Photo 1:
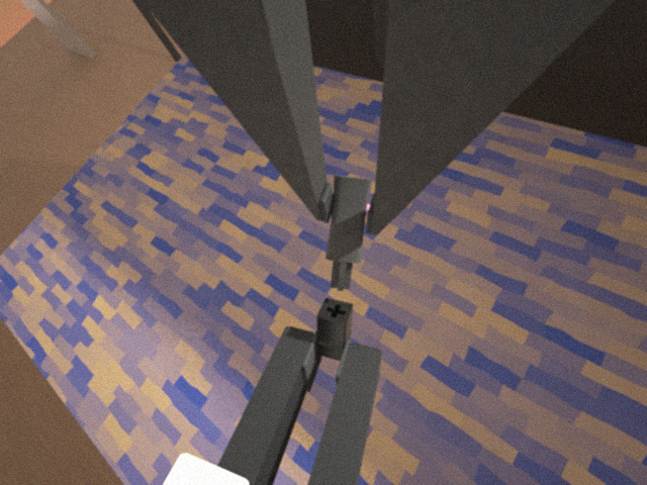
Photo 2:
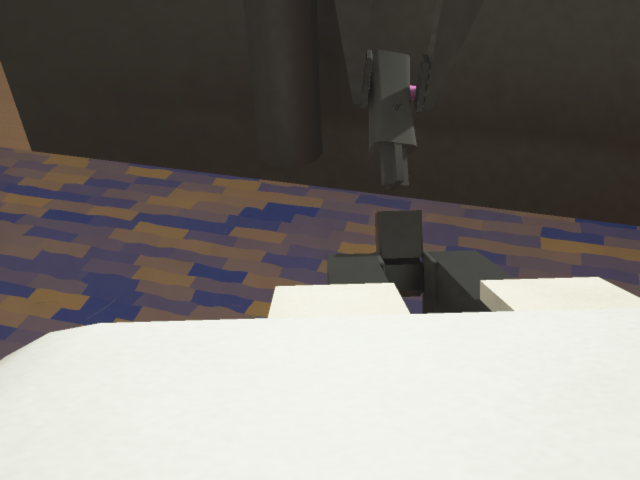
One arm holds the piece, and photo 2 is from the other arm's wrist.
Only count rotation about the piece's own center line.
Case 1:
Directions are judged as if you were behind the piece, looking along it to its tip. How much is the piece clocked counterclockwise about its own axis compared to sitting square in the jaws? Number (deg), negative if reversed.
16

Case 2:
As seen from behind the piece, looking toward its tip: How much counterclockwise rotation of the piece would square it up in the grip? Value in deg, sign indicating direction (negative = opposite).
-16
